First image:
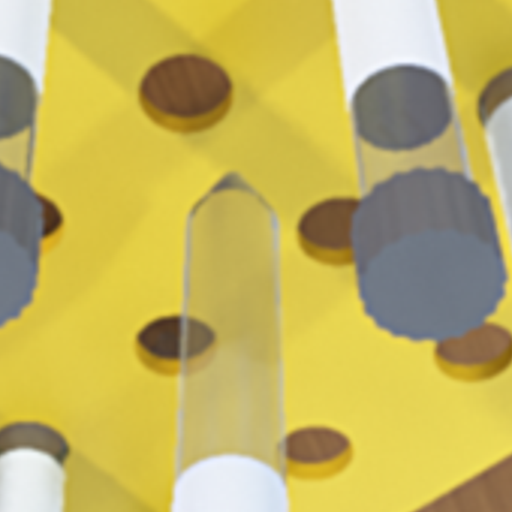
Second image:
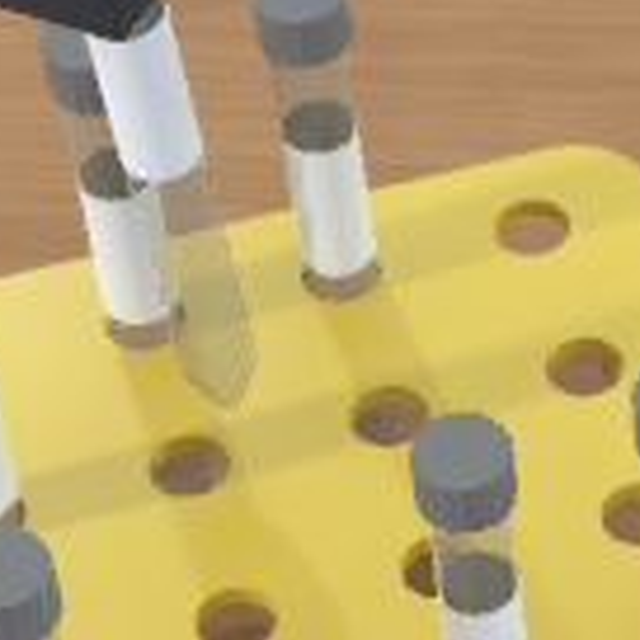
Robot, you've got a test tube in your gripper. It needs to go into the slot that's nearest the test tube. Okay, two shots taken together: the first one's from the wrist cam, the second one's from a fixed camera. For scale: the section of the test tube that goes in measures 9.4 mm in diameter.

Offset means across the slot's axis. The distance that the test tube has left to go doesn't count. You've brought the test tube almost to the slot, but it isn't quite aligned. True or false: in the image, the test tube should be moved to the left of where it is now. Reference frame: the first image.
True
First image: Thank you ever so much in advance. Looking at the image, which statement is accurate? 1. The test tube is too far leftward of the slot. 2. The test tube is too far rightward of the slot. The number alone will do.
2
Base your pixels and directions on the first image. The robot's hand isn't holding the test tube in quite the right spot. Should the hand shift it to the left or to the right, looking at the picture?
It should shift it to the left.
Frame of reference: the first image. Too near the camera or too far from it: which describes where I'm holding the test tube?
Too far from it.
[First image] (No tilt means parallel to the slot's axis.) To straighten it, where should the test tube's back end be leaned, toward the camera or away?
It should be leaned away from the camera.
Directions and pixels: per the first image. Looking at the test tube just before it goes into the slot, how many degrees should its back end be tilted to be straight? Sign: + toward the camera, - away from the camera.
-3°
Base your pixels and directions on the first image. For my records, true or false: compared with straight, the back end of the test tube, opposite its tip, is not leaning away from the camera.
True
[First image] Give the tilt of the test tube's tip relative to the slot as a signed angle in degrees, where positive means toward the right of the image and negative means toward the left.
+2°
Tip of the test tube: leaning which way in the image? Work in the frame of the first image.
Right
